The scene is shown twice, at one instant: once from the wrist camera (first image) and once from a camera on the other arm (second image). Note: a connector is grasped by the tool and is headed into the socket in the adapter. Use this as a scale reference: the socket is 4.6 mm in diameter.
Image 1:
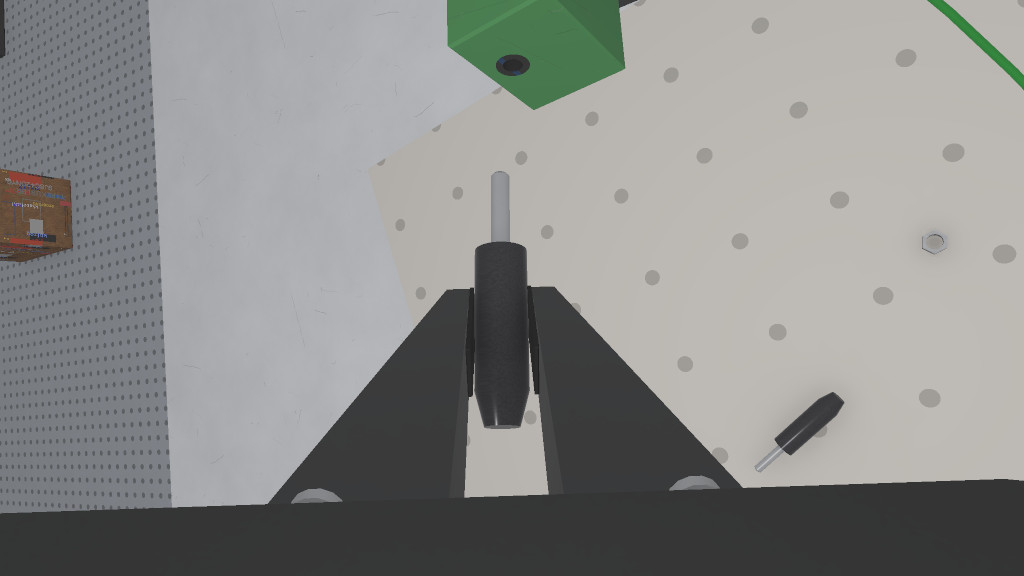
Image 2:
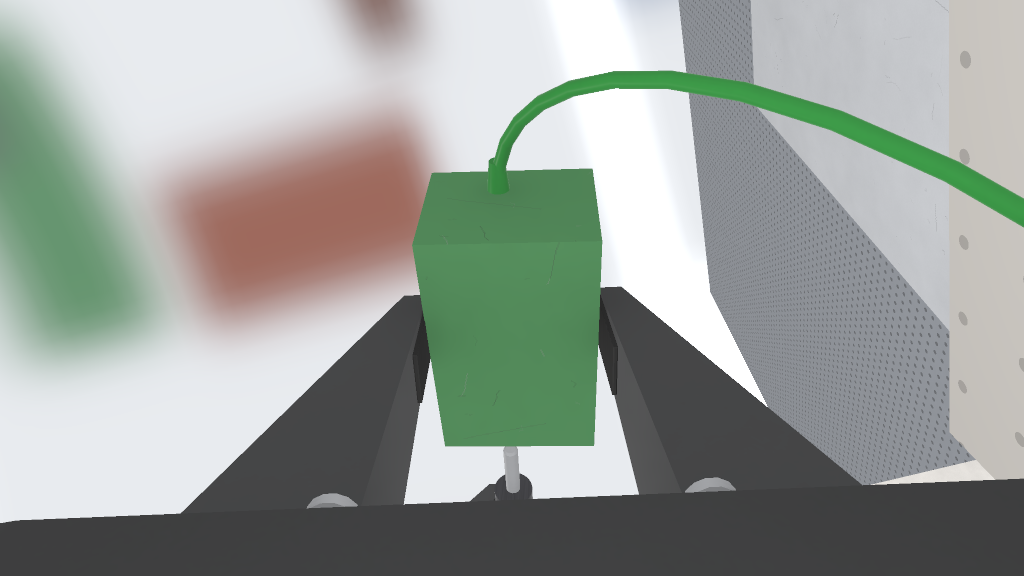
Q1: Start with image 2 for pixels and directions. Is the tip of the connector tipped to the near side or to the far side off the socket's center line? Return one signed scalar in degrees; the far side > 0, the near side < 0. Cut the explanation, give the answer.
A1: -1
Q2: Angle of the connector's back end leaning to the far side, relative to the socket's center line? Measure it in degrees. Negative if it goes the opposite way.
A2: +1
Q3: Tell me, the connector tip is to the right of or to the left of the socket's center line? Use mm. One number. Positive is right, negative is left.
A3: -2
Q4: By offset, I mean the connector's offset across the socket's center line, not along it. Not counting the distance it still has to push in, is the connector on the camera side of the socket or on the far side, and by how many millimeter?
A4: On the far side, 3 mm.
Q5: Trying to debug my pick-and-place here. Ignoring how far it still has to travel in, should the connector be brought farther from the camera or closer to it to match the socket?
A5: Closer
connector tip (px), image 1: [500, 174]
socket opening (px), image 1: [512, 65]
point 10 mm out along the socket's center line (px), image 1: [514, 102]
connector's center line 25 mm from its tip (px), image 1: [501, 282]
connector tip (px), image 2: [510, 448]
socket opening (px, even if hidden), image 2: [511, 385]
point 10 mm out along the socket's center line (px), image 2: [513, 413]
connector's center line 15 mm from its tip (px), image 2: [512, 482]
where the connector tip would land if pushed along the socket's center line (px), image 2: [504, 375]
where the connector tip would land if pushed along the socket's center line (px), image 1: [496, 67]
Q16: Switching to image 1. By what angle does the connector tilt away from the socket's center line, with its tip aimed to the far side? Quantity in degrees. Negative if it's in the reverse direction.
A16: -1
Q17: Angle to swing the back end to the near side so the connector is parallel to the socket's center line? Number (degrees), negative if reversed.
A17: +1
